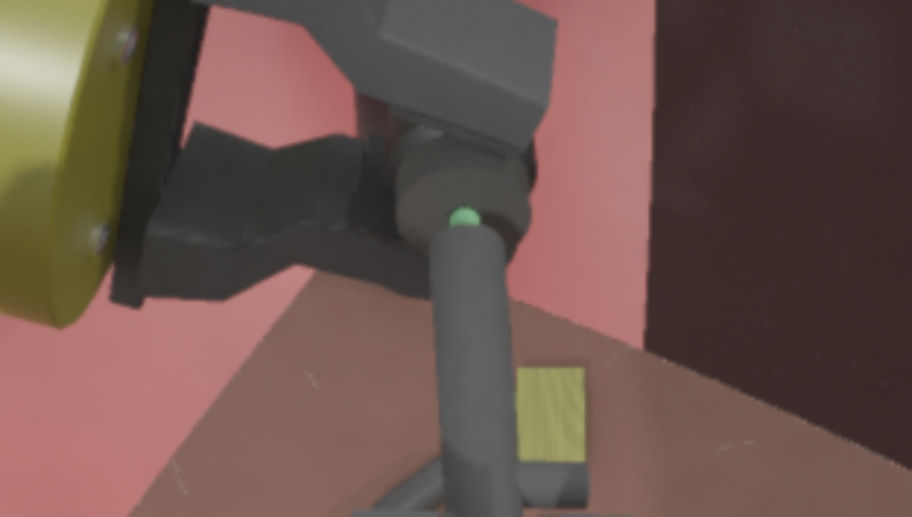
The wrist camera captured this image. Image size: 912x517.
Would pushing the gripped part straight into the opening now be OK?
Yes. It's lined up and straight, so guide it straight in.
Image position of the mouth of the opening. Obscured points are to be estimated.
(464, 218)
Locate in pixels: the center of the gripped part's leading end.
(464, 218)
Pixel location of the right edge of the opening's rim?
(480, 217)
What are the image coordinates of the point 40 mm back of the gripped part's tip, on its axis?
(480, 467)
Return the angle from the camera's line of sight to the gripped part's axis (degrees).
42.3°
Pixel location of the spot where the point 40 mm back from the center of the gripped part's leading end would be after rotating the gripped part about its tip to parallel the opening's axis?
(476, 469)
